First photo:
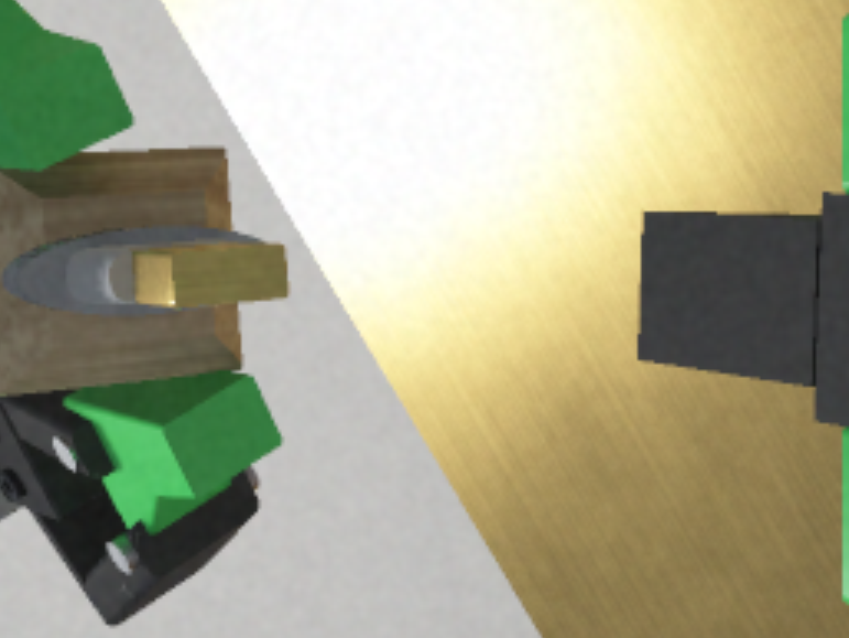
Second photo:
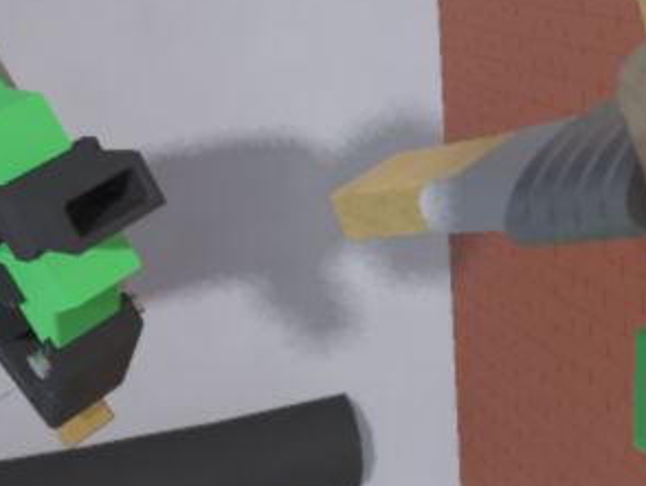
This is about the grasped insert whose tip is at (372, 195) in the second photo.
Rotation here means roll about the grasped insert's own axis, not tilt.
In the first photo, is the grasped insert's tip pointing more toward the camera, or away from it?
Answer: Toward

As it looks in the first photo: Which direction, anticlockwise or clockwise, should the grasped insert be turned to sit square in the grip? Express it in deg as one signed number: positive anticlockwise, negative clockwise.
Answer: 22
